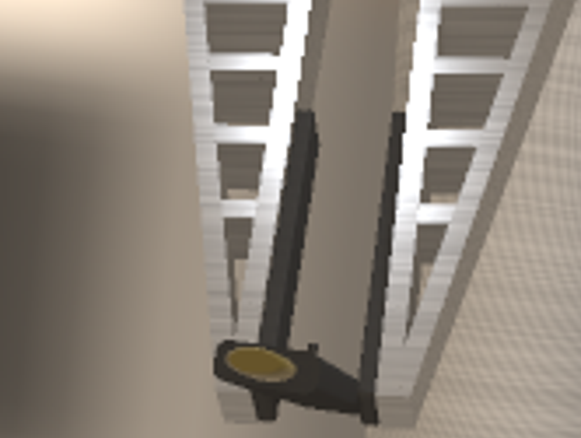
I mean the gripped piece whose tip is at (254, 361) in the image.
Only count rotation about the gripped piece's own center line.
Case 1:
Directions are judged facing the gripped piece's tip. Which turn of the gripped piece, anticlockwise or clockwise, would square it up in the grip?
Anticlockwise
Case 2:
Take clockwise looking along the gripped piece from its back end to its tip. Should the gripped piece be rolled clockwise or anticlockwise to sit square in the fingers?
Clockwise
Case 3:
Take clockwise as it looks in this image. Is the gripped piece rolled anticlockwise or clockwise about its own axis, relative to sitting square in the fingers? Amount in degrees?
7° clockwise
